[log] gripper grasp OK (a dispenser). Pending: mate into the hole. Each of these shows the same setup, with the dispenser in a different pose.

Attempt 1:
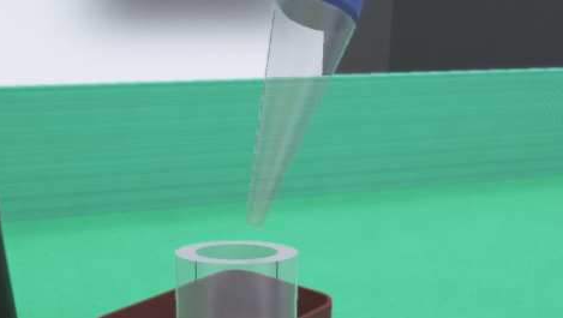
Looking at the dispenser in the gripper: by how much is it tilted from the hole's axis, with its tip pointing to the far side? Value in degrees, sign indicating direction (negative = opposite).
-13

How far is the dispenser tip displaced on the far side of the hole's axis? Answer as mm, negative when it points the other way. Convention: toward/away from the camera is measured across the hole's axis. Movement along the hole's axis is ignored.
-3.6

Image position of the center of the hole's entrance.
(236, 251)

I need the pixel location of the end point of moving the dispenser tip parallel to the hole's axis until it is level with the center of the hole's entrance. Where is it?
(253, 256)

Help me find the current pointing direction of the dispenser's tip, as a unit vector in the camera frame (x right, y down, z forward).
[-0.28, 0.96, 0.01]

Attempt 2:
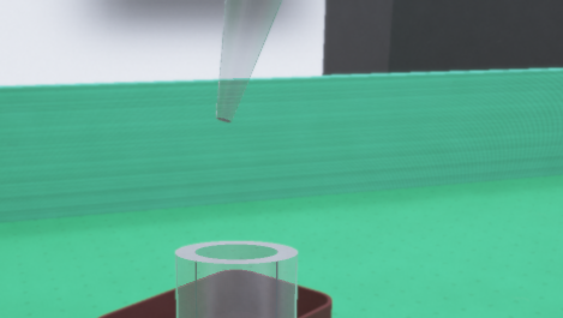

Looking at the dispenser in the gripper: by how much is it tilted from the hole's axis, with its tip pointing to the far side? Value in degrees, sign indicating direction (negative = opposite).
10

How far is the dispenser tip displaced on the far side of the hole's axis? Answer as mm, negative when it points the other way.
2.4

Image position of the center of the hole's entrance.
(236, 251)

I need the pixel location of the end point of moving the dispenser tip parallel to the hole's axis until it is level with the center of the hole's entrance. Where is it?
(224, 248)

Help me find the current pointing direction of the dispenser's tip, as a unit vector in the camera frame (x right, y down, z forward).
[-0.25, 0.89, 0.38]

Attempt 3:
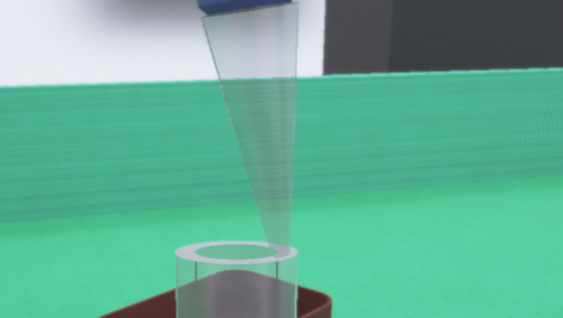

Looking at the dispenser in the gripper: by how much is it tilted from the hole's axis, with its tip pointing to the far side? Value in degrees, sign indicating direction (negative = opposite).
6

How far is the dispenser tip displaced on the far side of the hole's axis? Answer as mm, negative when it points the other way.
-10.0

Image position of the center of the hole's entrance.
(236, 251)

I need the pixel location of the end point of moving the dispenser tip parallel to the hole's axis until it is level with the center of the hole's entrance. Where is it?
(280, 267)

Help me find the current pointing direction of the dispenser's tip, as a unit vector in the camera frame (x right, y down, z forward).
[0.14, 0.93, 0.33]

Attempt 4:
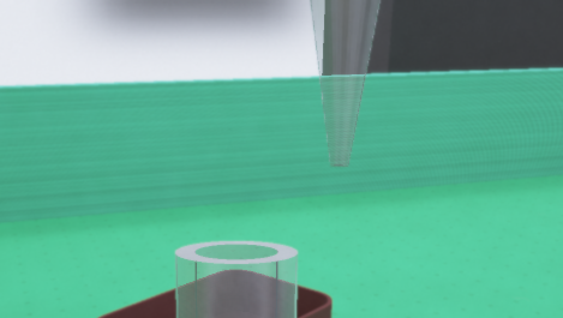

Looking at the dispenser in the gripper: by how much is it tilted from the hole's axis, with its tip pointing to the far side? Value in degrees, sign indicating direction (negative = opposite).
0

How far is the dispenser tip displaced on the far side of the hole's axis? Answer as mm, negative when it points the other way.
-7.5

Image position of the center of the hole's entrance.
(236, 251)

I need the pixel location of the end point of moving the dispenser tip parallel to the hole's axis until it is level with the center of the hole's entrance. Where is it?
(336, 264)

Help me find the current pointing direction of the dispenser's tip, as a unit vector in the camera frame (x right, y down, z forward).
[0.00, 0.97, 0.23]
